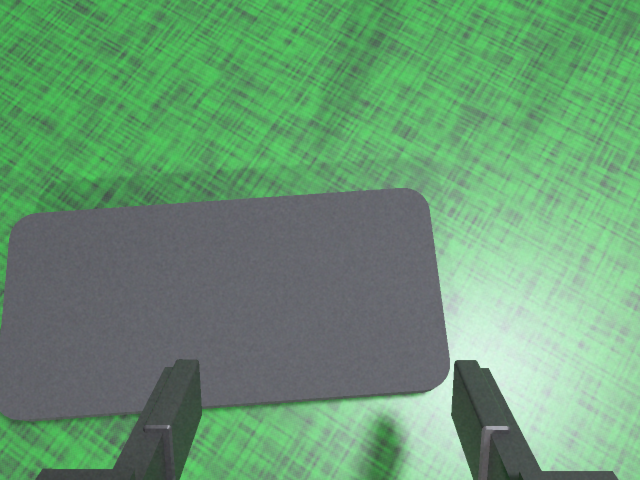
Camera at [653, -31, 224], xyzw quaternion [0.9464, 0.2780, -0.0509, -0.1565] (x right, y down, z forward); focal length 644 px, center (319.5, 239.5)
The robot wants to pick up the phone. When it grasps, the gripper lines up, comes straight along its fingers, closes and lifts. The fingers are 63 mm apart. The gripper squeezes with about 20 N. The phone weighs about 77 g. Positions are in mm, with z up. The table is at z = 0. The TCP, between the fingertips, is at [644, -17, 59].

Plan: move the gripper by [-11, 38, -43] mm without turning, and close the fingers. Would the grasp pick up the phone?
No

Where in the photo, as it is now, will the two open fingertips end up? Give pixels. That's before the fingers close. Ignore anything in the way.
[264, 285] and [453, 285]

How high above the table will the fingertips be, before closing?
15 mm

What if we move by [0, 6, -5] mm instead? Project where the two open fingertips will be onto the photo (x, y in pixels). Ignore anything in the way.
[218, 372] and [460, 372]
